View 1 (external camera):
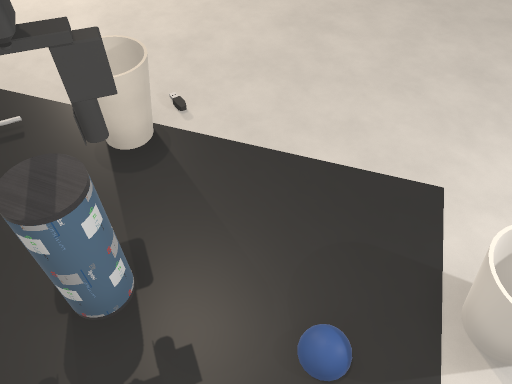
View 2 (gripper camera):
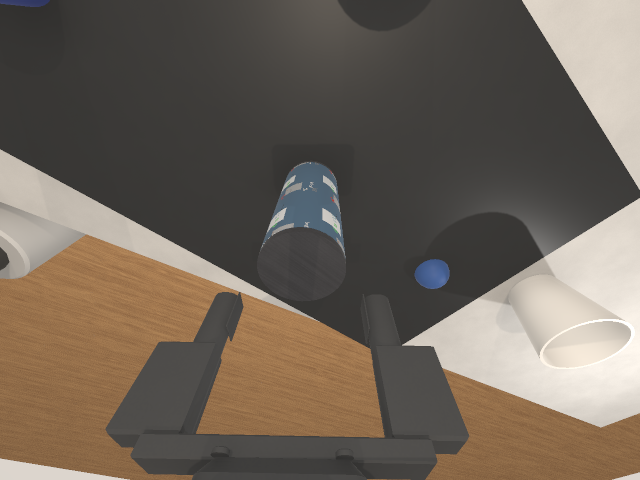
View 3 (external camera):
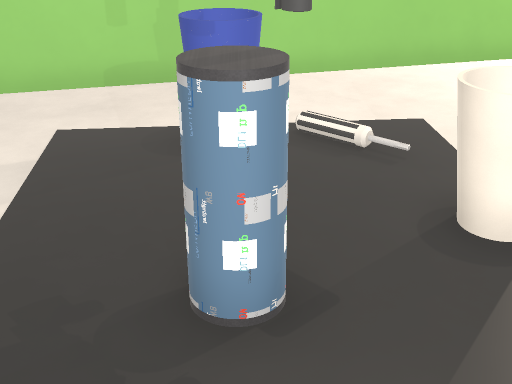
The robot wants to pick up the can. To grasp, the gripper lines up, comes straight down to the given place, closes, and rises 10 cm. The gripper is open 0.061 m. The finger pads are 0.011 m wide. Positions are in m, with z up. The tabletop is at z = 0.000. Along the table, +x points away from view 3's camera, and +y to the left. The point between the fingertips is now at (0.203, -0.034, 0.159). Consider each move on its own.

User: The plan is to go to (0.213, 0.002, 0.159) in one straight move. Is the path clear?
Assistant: Yes.

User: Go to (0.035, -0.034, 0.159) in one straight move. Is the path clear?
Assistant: Yes

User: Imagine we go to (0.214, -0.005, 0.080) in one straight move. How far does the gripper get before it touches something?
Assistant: About 0.028 m

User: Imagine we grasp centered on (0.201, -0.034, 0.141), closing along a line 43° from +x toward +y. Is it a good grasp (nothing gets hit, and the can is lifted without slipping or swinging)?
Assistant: No.

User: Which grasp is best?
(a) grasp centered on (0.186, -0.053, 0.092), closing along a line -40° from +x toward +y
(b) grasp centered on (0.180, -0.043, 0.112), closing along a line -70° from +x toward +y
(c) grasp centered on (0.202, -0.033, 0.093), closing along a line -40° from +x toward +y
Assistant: (c)

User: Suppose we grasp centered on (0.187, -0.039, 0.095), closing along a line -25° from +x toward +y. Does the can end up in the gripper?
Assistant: No.

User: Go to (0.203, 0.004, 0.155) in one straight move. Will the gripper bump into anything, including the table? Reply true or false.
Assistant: false

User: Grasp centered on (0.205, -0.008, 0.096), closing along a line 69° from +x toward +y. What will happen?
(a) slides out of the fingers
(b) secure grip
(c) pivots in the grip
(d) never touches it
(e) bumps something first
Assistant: e
